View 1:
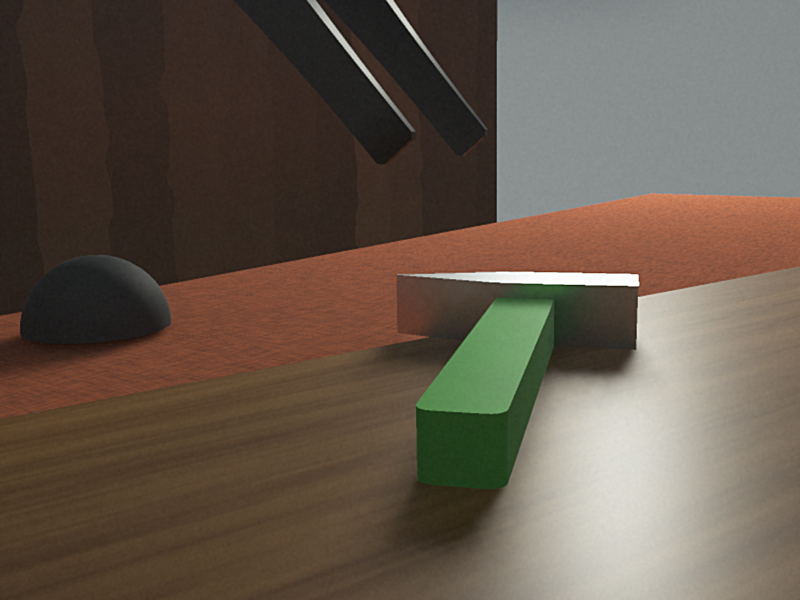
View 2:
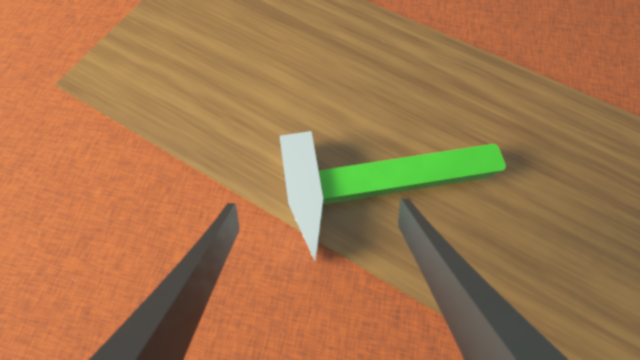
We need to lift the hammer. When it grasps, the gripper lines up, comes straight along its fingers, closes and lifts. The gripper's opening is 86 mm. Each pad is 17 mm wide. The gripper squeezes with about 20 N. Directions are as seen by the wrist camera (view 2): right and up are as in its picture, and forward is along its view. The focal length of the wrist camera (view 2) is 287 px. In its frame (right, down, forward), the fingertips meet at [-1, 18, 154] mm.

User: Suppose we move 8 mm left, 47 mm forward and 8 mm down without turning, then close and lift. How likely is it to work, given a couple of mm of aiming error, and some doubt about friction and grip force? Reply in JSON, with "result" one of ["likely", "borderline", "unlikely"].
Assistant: {"result": "borderline"}

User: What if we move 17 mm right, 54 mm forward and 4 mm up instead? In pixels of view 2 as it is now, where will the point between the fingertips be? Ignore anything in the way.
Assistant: [341, 199]

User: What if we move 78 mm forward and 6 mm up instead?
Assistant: [319, 195]

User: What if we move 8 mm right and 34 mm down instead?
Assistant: [334, 277]

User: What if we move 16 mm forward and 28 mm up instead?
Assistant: [318, 163]

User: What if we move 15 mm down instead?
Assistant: [318, 241]

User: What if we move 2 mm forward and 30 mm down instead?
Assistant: [318, 268]

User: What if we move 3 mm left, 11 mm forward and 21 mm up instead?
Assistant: [312, 175]

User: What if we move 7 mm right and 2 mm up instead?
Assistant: [332, 210]
